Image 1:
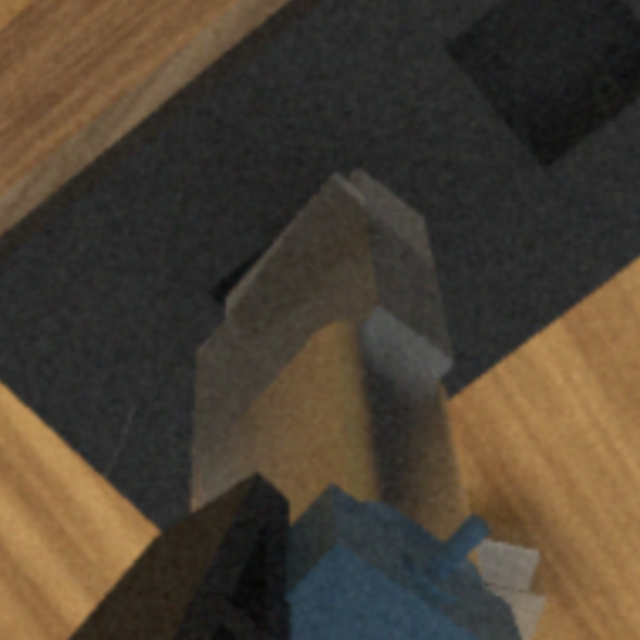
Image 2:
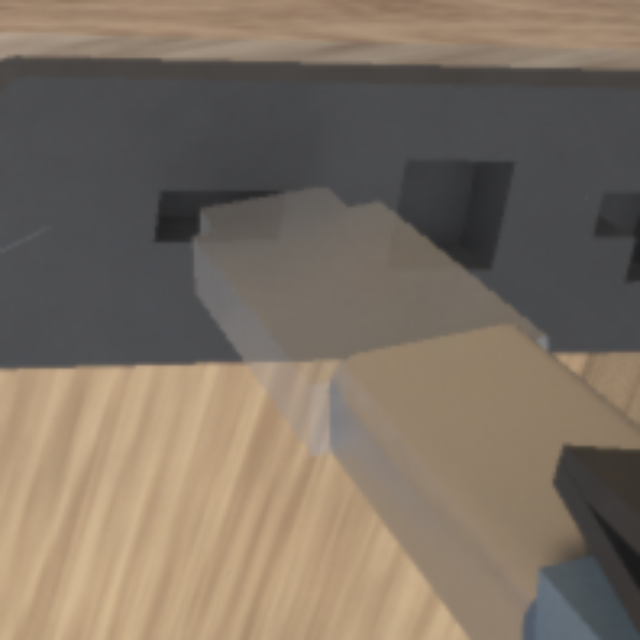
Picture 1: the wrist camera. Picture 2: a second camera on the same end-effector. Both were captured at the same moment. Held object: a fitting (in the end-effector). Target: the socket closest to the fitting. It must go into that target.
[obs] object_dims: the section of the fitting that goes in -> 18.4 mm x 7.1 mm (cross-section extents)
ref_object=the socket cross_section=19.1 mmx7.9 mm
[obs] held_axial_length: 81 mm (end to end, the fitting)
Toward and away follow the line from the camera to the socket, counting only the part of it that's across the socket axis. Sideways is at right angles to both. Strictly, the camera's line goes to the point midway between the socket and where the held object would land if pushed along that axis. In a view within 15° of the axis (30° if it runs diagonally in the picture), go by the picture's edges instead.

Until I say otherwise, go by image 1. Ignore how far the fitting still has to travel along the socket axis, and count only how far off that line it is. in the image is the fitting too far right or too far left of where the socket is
too far right
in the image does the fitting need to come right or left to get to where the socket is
left
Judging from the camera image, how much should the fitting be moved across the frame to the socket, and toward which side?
1 mm toward the left
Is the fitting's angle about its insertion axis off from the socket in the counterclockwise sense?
Yes.
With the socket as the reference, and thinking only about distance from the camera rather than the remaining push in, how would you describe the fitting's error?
Closer to the camera than the target
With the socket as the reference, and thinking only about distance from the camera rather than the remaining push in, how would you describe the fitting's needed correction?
Further from the camera
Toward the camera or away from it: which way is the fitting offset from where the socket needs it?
Toward
